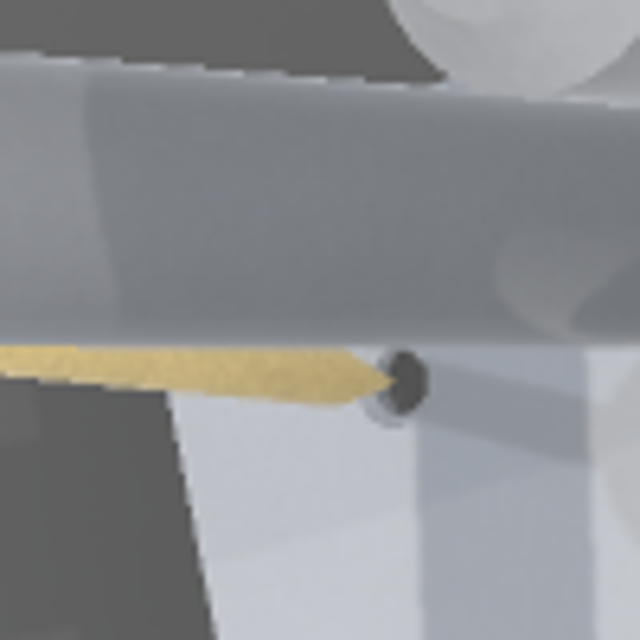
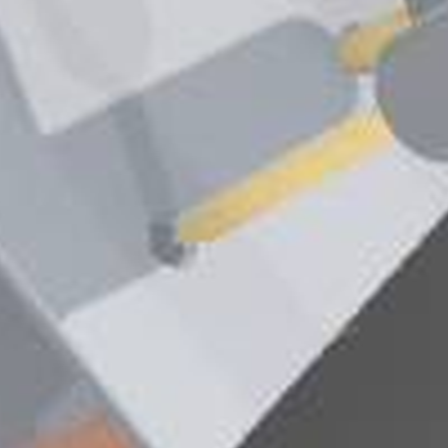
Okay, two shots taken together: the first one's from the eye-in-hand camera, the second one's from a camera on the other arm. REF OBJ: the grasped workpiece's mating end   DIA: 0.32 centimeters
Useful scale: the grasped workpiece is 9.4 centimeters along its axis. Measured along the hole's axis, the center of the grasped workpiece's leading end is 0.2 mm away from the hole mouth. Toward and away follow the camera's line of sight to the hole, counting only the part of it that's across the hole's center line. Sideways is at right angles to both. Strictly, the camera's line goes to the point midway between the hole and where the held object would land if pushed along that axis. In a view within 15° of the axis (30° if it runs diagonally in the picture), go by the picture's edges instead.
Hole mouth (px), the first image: (391, 382)
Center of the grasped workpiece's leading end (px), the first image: (389, 382)
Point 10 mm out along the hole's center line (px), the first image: (268, 382)
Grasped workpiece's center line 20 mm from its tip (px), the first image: (143, 356)
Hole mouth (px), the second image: (172, 241)
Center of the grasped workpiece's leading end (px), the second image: (173, 240)
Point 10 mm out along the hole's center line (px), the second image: (244, 204)
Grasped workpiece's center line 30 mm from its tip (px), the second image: (381, 123)
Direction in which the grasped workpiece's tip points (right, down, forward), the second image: [-0.52, 0.30, 0.80]
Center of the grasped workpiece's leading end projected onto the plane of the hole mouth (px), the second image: (172, 241)
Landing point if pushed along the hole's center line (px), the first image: (391, 382)
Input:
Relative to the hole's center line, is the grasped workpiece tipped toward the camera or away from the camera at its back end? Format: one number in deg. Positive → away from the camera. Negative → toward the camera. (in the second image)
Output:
-4
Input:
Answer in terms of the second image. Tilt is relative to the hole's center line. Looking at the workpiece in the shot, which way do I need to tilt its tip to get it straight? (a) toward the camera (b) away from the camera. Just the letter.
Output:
a
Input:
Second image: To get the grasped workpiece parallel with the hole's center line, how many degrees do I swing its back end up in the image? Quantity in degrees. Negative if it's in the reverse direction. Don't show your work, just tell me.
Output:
-2
